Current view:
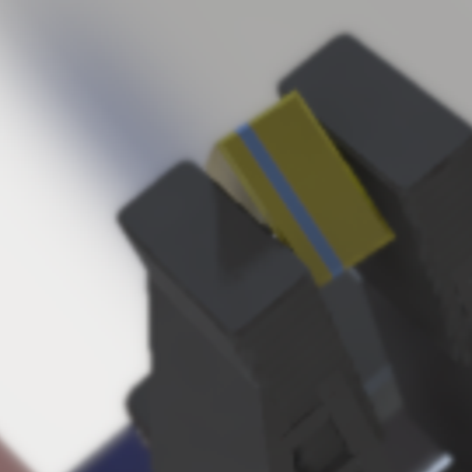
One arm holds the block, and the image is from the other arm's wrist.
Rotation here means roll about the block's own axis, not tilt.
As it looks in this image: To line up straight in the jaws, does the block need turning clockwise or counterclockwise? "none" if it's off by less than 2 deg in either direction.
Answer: counterclockwise
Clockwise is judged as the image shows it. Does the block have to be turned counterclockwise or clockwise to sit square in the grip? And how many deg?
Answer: 6 deg counterclockwise
